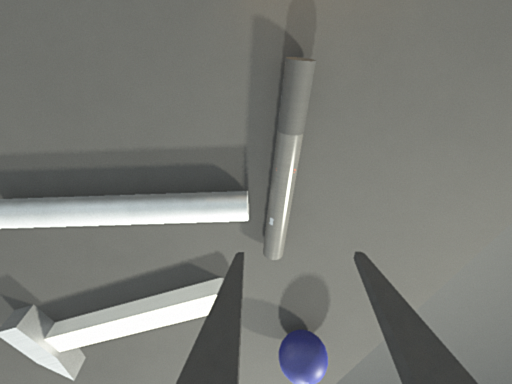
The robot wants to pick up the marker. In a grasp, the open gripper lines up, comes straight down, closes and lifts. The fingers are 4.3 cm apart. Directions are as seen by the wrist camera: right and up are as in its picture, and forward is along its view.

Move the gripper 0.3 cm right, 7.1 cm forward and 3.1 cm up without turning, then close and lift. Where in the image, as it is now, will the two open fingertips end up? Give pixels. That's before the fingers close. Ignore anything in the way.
(253, 181) and (320, 181)

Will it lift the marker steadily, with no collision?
No.
